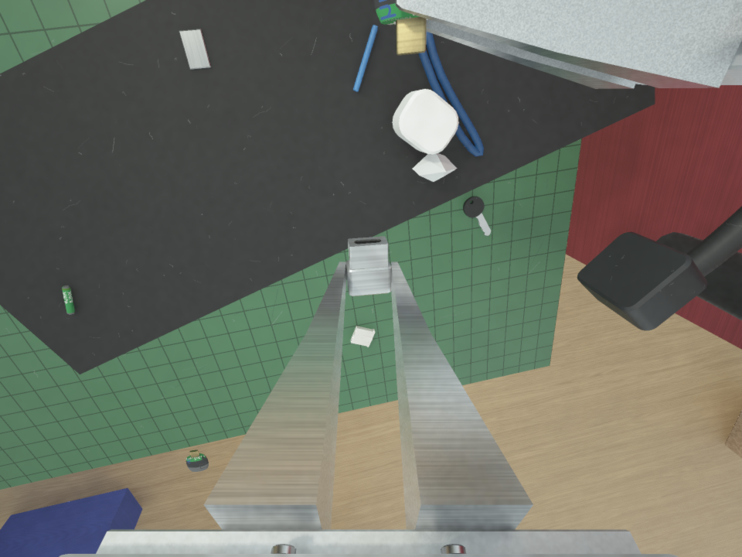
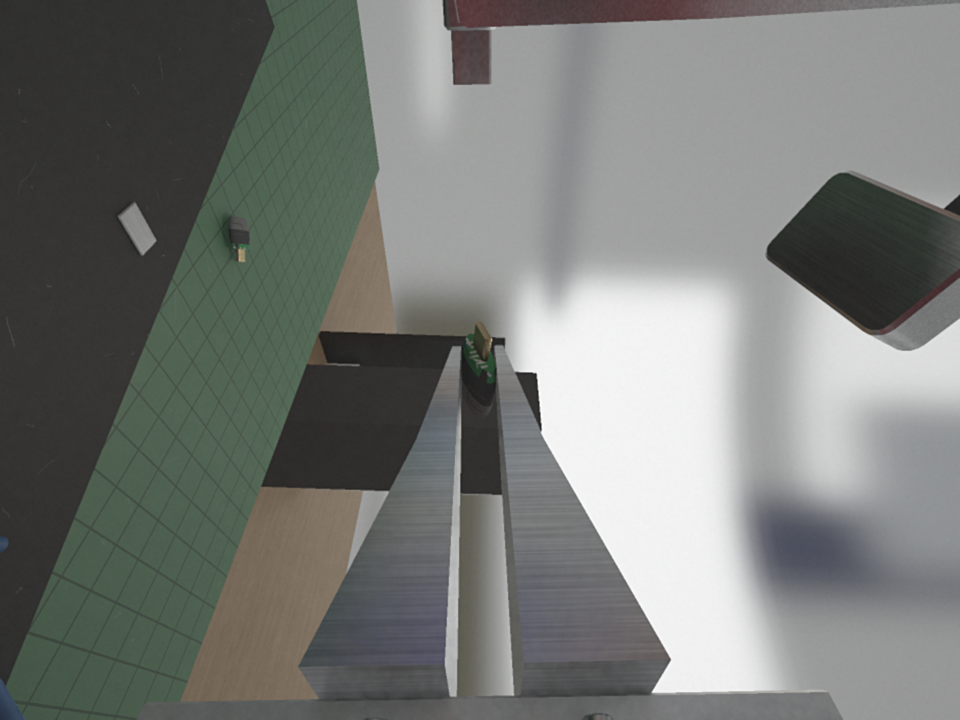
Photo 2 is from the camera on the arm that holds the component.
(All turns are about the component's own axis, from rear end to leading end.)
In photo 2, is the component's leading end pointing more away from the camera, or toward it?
Toward

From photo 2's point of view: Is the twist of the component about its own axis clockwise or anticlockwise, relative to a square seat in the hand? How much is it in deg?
Anticlockwise, 21 deg

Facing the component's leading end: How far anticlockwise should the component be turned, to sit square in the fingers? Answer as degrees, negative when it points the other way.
-21
